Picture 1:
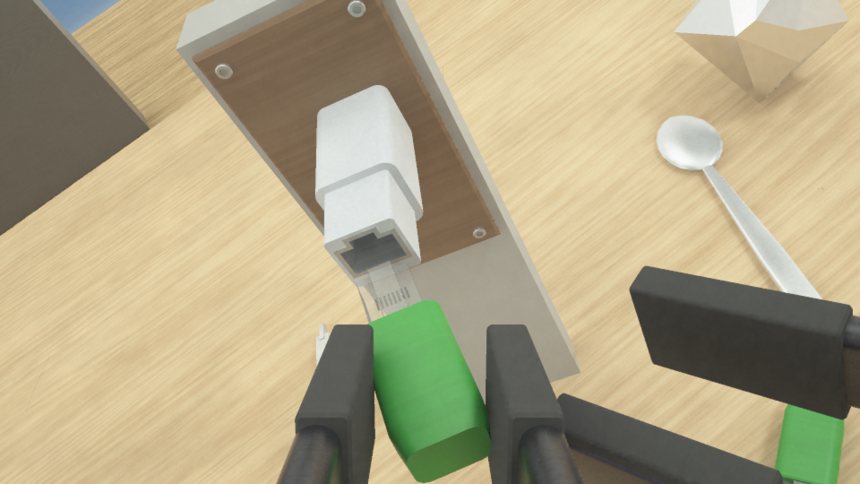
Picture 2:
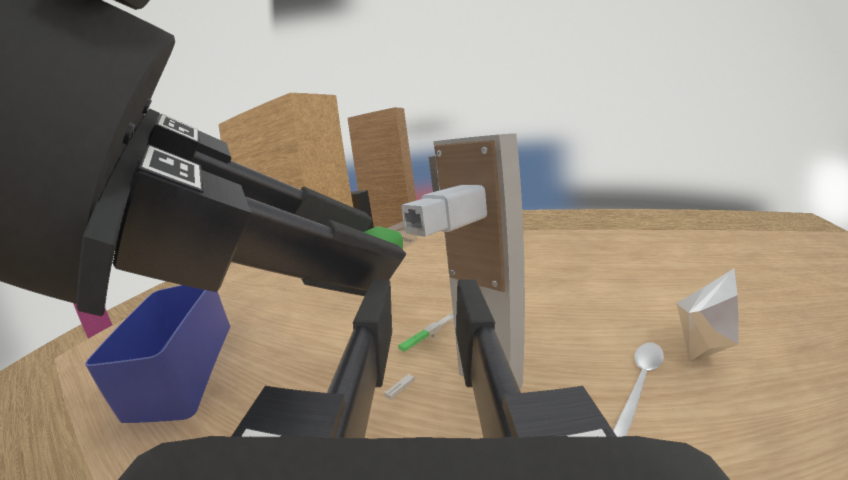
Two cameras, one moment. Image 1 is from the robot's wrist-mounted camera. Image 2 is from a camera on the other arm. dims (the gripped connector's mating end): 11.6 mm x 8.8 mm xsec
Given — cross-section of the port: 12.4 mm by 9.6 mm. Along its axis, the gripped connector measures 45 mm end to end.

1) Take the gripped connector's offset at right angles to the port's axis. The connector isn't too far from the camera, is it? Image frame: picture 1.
Yes, it is.

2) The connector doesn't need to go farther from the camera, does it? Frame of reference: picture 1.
No, it doesn't.

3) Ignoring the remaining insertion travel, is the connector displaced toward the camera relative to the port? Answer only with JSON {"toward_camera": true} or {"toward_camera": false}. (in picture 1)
{"toward_camera": false}

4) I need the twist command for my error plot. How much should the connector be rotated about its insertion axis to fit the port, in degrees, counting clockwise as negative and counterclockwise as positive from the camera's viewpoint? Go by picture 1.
10°

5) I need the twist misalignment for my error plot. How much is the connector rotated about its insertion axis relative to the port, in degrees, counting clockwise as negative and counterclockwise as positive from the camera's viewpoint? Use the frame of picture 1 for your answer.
-10°

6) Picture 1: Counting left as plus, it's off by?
-2 mm

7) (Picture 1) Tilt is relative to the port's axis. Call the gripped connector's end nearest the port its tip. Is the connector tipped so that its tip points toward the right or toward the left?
Its tip points toward the left.

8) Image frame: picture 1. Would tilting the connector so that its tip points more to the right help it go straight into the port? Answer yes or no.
yes

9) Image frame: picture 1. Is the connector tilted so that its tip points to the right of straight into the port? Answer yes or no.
no

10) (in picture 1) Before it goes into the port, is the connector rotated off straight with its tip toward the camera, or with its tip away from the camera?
It's rotated with its tip away from the camera.
